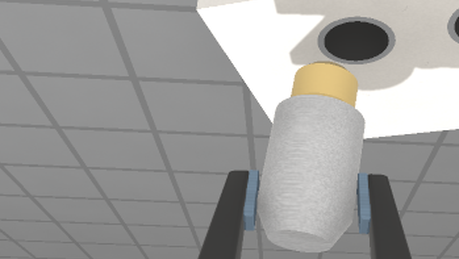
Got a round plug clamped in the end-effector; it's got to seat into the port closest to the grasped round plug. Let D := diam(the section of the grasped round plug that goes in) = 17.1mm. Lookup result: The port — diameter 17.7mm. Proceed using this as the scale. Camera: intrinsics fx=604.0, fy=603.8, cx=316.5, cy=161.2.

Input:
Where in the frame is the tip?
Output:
(327, 74)
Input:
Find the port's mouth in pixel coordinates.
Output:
(356, 41)
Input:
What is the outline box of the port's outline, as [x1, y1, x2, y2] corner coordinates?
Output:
[324, 21, 388, 60]
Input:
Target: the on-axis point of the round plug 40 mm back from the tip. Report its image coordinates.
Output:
(304, 213)
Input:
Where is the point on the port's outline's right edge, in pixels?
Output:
(388, 41)
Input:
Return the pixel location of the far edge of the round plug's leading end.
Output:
(328, 86)
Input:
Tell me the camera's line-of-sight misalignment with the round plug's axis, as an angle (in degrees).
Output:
56°
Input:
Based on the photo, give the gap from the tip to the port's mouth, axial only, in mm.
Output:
9.6 mm
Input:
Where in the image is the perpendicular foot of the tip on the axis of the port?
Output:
(356, 71)
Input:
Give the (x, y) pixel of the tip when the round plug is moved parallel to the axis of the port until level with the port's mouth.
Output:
(328, 44)
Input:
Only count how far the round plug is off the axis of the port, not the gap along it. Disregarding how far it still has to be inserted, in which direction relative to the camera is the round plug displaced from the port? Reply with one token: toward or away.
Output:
away
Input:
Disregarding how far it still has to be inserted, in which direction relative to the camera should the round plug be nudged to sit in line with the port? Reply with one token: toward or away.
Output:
toward
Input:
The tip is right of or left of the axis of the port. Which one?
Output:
left
